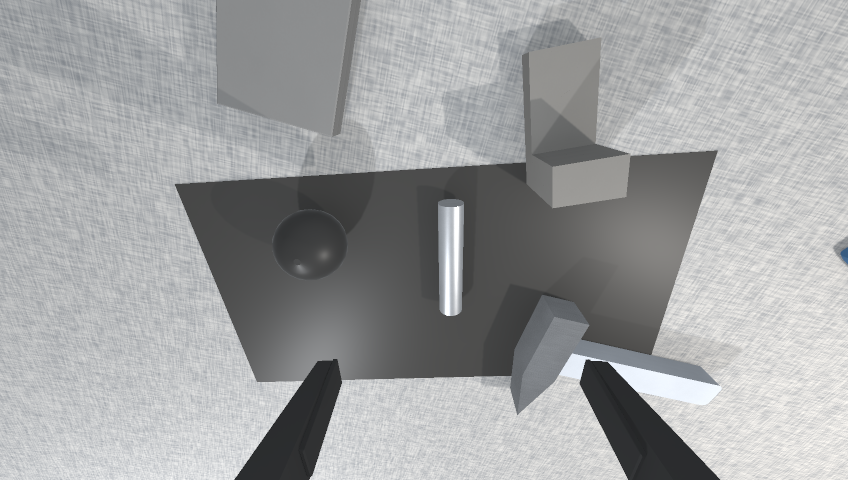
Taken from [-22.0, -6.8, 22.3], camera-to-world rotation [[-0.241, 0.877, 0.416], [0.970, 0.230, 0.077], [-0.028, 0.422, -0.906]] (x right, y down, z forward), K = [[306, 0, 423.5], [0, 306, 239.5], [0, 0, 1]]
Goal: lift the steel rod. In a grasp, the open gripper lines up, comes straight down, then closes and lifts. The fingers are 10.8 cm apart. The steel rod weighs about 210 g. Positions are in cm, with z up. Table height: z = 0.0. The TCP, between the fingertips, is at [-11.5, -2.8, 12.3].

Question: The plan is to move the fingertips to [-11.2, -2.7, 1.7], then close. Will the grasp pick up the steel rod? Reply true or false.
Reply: false

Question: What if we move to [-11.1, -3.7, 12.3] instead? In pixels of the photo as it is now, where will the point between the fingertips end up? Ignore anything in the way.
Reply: [438, 373]

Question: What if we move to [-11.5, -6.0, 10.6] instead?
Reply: [393, 330]

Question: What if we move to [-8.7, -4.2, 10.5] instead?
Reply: [417, 376]

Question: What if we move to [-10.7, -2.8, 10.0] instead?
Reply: [451, 347]
